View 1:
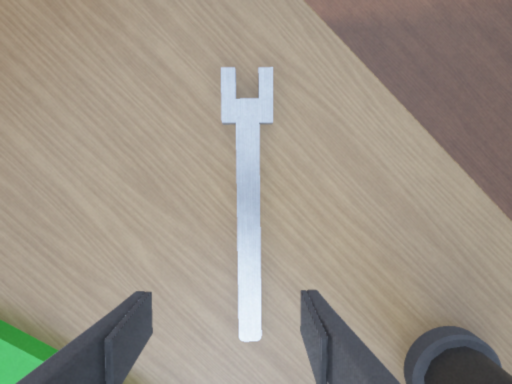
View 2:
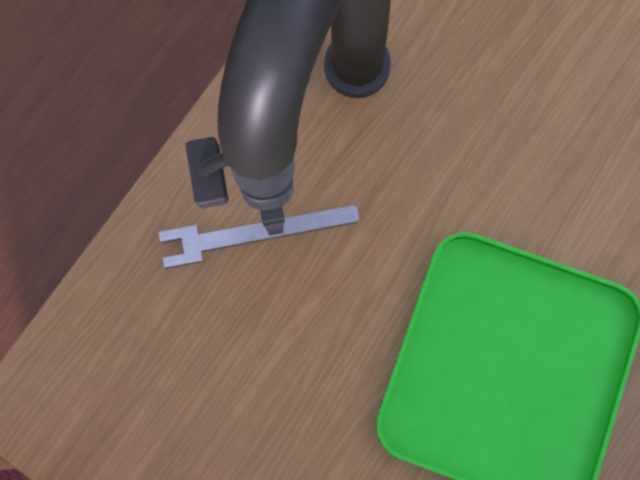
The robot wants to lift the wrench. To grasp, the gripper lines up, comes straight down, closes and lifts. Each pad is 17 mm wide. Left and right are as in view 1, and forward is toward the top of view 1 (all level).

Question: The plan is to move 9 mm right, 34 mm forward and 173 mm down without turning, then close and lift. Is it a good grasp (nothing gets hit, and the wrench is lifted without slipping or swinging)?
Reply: Yes

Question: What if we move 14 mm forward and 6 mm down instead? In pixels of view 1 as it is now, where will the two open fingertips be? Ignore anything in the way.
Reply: (156, 272) and (298, 270)

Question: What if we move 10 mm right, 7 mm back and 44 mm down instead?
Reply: (196, 287) and (304, 286)

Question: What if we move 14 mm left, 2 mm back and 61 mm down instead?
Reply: (161, 269) and (260, 268)
